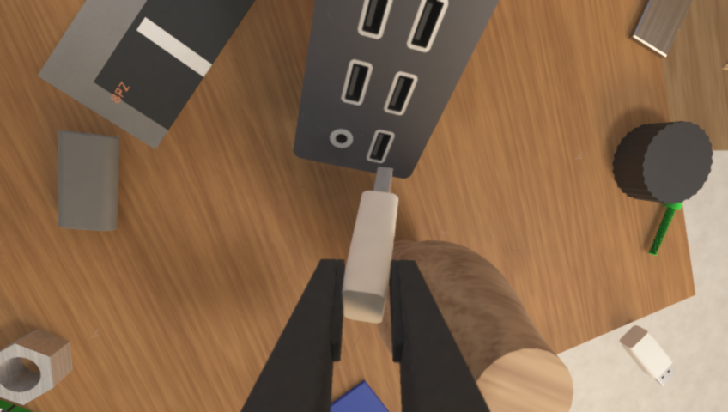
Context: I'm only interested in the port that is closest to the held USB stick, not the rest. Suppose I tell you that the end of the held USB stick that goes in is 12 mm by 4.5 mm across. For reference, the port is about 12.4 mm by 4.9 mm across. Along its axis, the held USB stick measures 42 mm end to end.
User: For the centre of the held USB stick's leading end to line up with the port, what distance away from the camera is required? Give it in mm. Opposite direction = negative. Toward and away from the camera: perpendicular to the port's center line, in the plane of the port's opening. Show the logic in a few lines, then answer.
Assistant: Tip at (384, 181), port at (380, 147)
Gap along the axis ≈ 21.2 mm
Pushed straight in, it lands at (382, 139)
Its miss has a component of 7.7 px nearer to the camera
Scale that way ≈ 2.24 px/mm
Offset = 7.7 / 2.24 = 3.4 mm
Answer: 3.4
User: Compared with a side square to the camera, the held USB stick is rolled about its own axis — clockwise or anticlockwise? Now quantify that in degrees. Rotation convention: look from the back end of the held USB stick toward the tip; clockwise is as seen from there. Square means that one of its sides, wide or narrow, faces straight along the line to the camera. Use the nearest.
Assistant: 5° anticlockwise
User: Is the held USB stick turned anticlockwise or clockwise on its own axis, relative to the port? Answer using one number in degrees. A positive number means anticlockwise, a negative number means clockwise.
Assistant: 15
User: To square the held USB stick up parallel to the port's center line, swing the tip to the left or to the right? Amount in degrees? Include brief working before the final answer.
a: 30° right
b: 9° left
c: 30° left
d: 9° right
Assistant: Tip at (384, 181)
30 mm back along its center line: (370, 262)
If it were straight, that would be at (388, 263)
The difference has a component of 17.7 px to the left
At about 3.92 px/mm, that's 17.7 / 3.92 = 4.5 mm
Its back end leans asin(4.5 / 30) = 9° that way, so its tip points to the right
Answer: b
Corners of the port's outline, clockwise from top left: (378, 131), (391, 134), (381, 161), (369, 158)
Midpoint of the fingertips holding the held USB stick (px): (367, 269)
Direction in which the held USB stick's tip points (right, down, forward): [0.16, -0.74, 0.65]
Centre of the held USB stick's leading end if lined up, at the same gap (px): (381, 189)
